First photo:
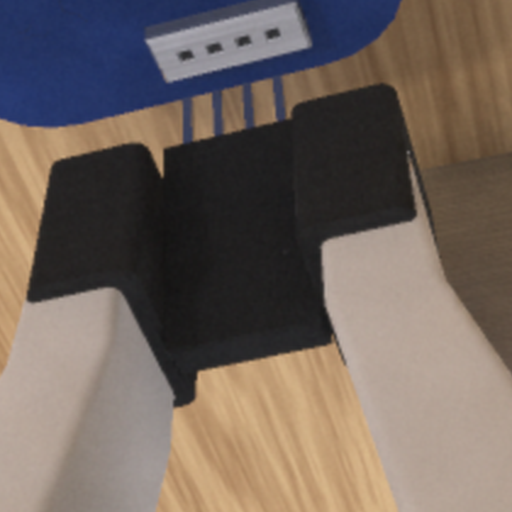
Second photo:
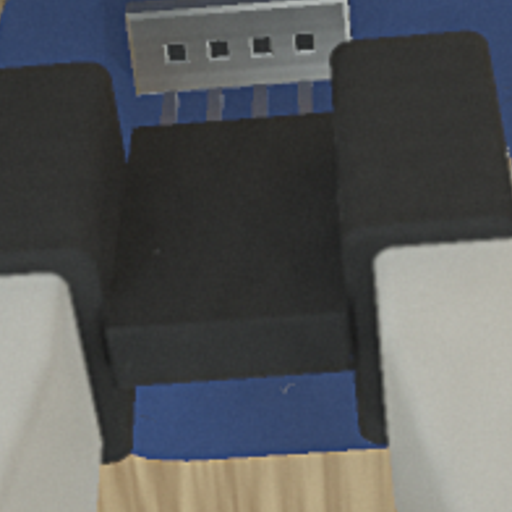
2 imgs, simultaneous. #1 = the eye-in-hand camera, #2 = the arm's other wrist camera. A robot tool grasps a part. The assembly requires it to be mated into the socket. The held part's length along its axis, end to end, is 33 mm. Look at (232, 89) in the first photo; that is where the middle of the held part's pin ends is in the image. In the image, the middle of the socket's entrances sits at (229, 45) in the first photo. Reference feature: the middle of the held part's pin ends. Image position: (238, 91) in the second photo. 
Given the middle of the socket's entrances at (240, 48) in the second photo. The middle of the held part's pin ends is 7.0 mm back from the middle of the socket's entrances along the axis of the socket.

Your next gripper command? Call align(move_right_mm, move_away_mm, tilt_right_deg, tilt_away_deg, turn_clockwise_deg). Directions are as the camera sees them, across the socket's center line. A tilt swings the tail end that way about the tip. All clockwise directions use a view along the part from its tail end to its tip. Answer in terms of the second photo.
align(0.1, -0.1, 0, 0, 0)
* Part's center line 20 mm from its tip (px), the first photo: (242, 235)
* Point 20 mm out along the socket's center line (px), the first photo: (238, 181)
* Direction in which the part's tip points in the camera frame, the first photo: [-0.05, -0.73, 0.69]
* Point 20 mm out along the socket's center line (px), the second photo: (235, 179)
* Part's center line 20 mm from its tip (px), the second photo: (233, 235)
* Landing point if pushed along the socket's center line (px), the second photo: (239, 49)
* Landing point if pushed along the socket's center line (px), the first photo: (229, 45)
